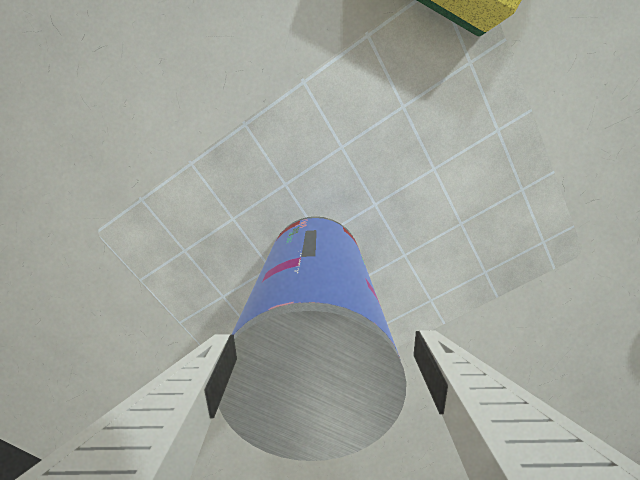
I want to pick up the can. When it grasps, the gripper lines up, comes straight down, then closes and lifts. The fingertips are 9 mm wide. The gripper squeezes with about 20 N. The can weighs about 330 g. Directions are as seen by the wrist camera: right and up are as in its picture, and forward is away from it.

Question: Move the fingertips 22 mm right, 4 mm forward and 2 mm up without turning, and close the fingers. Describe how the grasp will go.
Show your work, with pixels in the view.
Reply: Open fingertips: (311, 334) and (481, 330)
Their height above the table: 124 mm
Way in: clear.
Between the pads: nothing. They close 2 mm short of it.
Answer: The fingers miss it, and close on air.
